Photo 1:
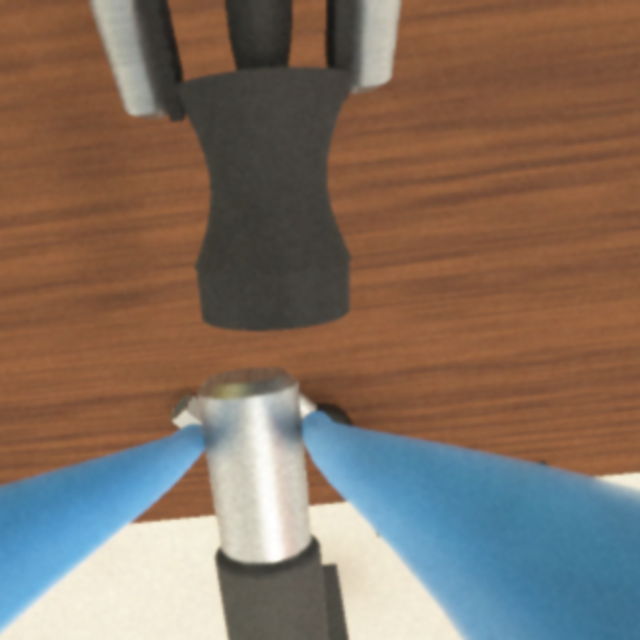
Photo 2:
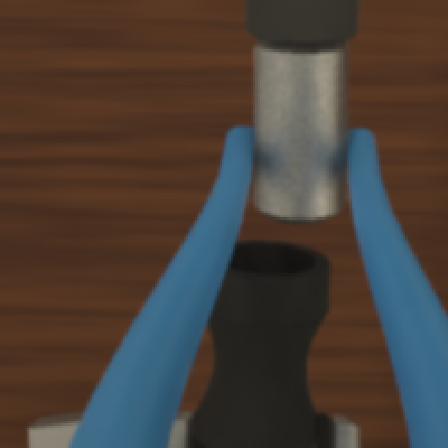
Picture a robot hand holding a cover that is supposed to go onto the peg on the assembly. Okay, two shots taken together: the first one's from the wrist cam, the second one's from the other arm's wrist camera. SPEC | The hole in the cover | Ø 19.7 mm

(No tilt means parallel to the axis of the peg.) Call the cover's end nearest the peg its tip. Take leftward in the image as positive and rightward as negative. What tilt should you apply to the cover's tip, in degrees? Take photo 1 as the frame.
-2°
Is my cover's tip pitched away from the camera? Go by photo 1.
Yes.
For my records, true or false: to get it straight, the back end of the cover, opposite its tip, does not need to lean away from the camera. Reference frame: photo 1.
False
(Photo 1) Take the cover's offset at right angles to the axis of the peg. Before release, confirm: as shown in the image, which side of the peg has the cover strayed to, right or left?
Right
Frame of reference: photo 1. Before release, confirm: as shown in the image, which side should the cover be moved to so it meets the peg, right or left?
Left
